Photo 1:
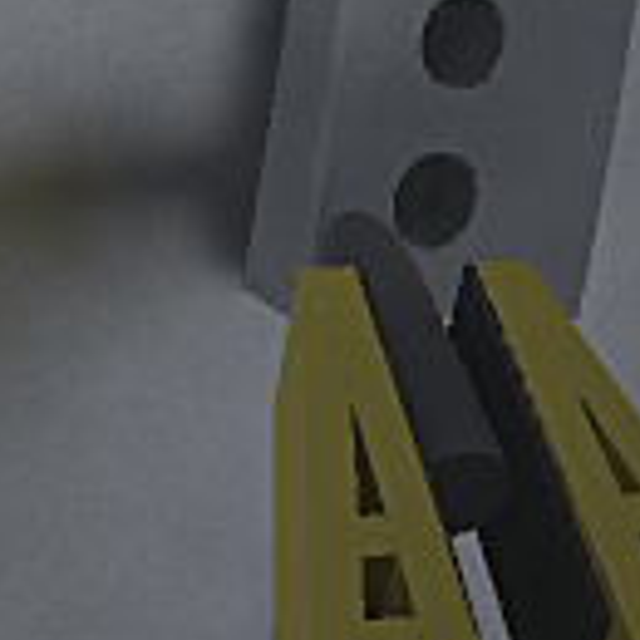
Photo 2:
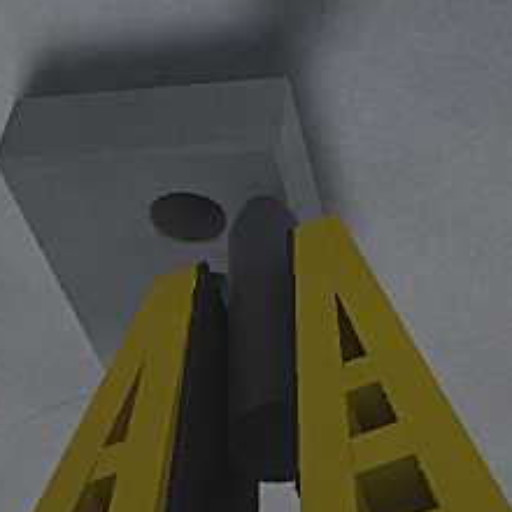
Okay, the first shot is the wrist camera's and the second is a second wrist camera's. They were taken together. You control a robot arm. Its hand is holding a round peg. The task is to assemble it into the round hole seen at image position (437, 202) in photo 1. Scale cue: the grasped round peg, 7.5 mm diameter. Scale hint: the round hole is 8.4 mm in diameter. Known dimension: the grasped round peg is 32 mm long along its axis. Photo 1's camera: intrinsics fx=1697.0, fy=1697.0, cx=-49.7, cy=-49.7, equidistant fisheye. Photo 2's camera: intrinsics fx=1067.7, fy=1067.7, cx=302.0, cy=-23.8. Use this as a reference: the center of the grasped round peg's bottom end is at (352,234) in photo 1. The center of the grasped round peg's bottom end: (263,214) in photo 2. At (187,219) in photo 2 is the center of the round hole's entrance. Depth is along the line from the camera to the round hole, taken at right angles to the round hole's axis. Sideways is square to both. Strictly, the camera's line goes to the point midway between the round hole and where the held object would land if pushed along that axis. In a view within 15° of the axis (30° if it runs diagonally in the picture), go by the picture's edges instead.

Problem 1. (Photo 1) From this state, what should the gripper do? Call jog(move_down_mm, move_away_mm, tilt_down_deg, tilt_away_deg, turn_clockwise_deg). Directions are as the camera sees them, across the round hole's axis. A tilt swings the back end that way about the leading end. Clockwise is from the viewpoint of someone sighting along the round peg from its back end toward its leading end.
jog(-5.5, 7.7, -21, 5, 0)
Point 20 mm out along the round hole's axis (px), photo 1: (576,265)
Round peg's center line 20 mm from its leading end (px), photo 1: (414,384)
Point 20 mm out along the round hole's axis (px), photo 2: (154,393)
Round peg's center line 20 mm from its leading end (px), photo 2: (272,338)
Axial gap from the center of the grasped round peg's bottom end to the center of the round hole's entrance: 2 mm
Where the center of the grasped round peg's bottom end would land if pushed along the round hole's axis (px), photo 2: (265,198)
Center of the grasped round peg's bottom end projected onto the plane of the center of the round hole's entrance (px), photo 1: (340,227)
